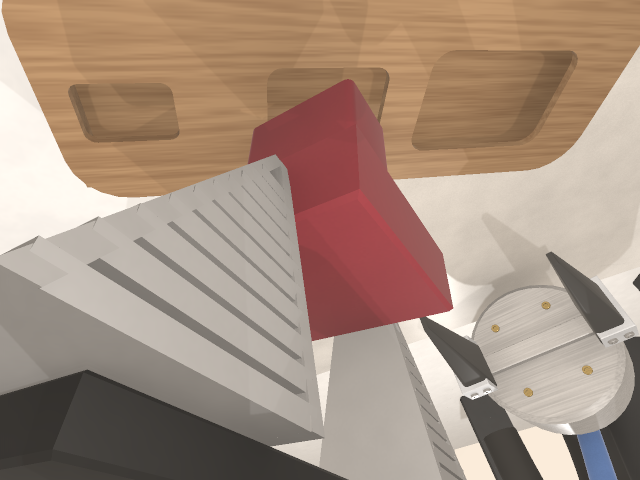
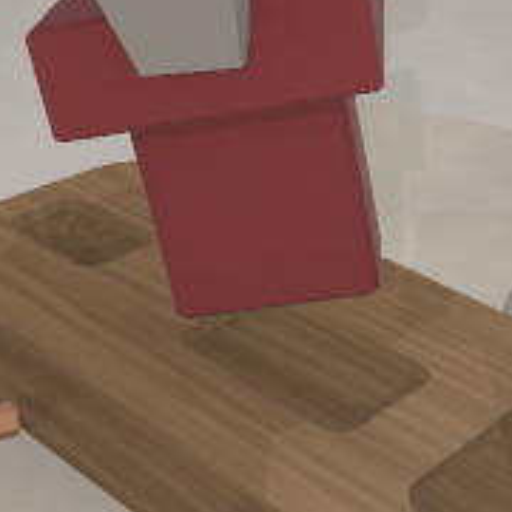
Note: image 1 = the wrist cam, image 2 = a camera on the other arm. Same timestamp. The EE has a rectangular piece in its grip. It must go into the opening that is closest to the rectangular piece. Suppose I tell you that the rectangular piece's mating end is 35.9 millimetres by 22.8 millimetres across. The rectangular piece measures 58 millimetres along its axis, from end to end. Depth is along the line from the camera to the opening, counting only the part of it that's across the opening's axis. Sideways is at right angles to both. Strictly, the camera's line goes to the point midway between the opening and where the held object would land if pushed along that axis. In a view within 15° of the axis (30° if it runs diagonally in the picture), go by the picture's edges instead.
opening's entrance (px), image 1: [327, 108]
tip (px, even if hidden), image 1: [317, 129]
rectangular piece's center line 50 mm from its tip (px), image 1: [313, 263]
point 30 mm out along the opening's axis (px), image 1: [350, 160]
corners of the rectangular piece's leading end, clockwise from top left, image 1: [255, 129], [348, 79], [379, 129], [292, 169]
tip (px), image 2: [282, 278]
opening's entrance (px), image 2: [302, 354]
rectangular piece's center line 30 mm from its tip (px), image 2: [248, 124]
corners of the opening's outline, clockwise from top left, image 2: [169, 336], [272, 285], [440, 373], [340, 439]
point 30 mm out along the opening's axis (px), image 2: [314, 206]
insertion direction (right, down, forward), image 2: [-0.04, 0.91, 0.42]
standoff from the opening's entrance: 13.1 mm
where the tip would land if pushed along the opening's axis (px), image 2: [278, 340]
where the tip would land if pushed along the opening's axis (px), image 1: [309, 108]

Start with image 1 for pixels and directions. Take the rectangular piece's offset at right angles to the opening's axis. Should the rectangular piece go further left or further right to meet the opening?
right

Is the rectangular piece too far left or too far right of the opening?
left

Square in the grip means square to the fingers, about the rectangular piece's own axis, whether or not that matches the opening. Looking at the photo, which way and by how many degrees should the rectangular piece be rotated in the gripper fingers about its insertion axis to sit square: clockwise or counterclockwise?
clockwise, 3°

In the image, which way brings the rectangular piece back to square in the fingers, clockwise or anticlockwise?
clockwise

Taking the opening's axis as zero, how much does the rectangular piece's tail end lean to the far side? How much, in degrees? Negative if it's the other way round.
2

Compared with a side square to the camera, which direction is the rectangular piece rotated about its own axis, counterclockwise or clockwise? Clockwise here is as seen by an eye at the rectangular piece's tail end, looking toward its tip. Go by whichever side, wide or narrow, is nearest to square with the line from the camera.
counterclockwise

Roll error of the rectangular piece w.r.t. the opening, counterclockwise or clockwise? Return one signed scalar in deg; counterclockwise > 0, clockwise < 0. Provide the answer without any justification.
38

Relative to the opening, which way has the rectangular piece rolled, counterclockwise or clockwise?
counterclockwise

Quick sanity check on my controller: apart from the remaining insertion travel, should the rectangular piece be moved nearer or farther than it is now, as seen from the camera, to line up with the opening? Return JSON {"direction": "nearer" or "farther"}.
{"direction": "farther"}

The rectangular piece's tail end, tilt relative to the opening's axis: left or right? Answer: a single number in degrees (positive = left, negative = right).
15

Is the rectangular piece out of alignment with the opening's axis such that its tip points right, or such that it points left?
right

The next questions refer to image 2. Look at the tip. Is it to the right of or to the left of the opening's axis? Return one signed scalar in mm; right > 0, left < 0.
-4.7

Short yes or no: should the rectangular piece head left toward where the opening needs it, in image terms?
No

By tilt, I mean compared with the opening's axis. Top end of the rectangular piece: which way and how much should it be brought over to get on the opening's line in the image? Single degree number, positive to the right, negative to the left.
15°

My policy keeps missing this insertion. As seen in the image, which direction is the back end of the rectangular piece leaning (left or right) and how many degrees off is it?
Left, 15 degrees
